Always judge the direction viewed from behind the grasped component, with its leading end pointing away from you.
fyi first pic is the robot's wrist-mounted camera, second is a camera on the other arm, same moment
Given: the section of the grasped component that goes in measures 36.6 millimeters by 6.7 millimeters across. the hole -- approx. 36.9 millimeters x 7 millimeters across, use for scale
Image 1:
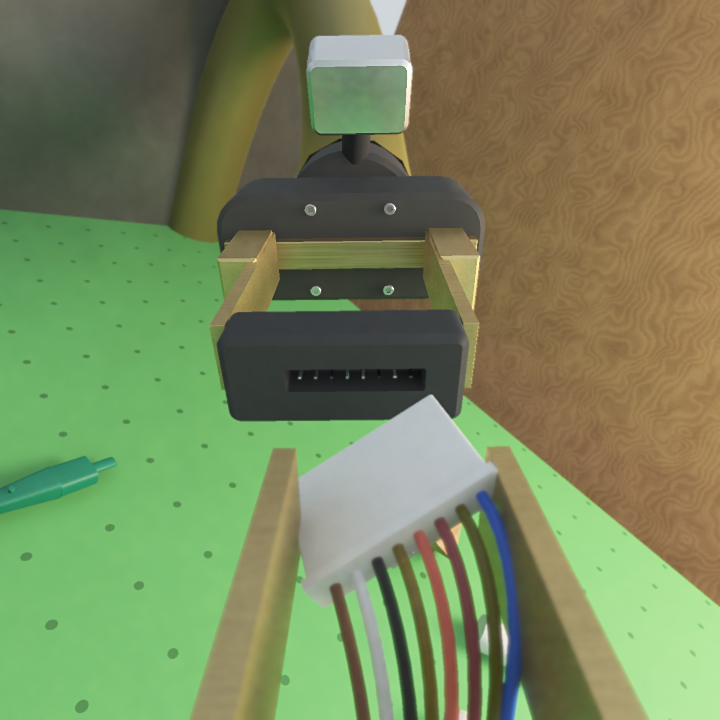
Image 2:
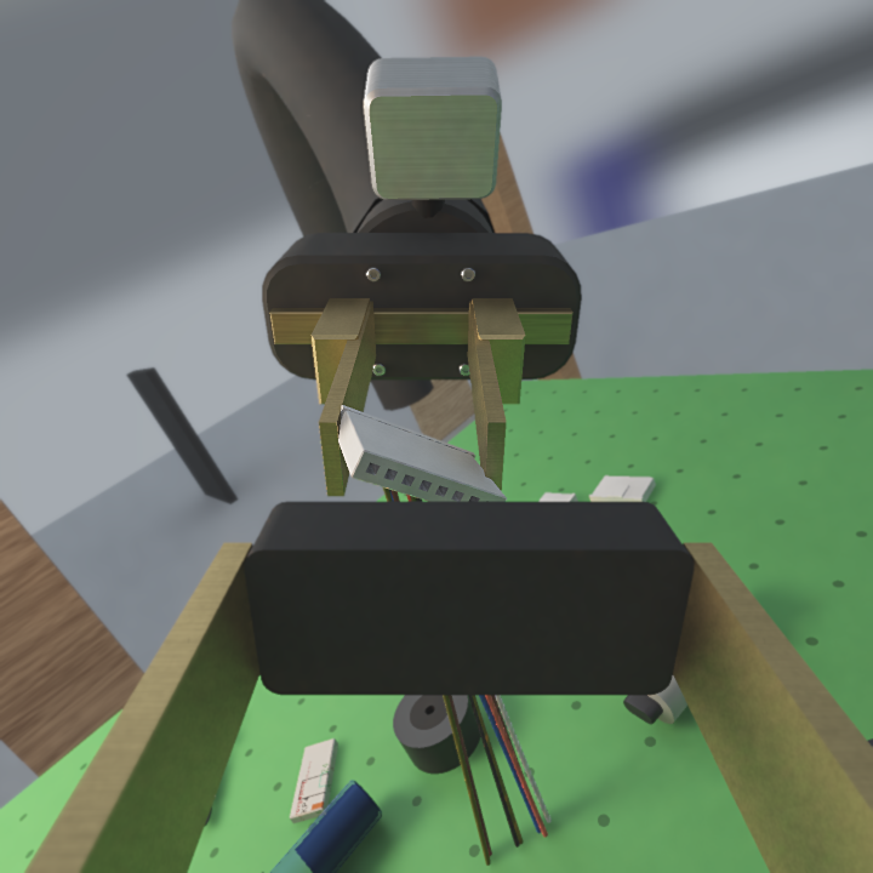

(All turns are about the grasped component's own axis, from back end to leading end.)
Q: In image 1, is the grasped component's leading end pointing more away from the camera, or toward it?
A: Away
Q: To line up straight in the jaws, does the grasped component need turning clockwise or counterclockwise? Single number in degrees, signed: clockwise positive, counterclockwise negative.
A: +27
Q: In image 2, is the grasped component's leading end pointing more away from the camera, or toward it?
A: Toward
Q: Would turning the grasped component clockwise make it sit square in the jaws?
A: Yes
